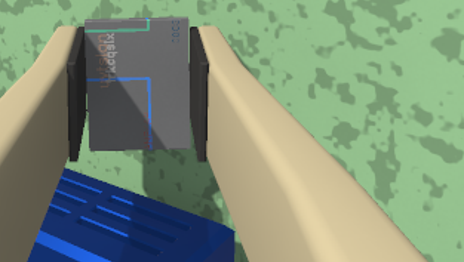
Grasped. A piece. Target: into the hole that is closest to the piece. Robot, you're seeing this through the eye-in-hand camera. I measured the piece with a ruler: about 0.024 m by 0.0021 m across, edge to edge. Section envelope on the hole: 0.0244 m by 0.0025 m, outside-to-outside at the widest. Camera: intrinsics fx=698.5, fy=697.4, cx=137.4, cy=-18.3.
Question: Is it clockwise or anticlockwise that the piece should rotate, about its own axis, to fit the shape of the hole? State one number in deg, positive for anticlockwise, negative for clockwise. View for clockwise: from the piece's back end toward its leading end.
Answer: -35.6

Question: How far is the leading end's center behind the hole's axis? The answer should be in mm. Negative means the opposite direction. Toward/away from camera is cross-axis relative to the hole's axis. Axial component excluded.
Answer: +0.2

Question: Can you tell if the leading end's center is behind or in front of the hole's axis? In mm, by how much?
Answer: Behind, 0.2 mm

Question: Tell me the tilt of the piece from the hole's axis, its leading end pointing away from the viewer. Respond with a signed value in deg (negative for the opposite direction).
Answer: -1.1

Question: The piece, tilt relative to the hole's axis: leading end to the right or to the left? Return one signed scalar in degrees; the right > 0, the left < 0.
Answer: +1.6

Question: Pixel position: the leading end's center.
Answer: [139, 148]

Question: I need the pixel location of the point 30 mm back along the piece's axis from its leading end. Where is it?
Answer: [136, 27]

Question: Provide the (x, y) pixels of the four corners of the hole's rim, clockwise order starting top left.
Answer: [90, 210], [96, 206], [177, 237], [171, 242]

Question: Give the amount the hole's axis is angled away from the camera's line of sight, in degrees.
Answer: 59.3°

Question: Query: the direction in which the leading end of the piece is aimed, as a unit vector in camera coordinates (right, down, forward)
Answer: [0.03, 0.98, 0.18]

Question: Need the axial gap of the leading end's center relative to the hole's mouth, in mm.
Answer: 19.5 mm

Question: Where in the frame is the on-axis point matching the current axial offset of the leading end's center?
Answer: [132, 149]
